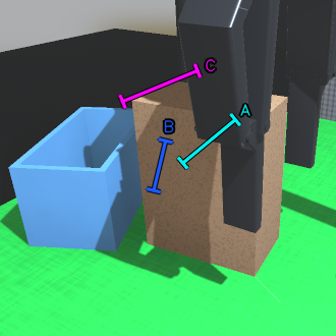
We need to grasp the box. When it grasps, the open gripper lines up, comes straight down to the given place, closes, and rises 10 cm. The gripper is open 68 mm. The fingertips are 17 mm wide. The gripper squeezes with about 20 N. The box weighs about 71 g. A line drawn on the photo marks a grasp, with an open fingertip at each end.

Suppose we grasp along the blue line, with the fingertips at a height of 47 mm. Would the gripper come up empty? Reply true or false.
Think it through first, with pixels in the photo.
Open fingertips: [165, 140] and [153, 190]
Way in: clear.
The fingers overlap it by 47 mm from their tips.
They meet a corner or a slope.
That's too steep for friction to hold.
Answer: true
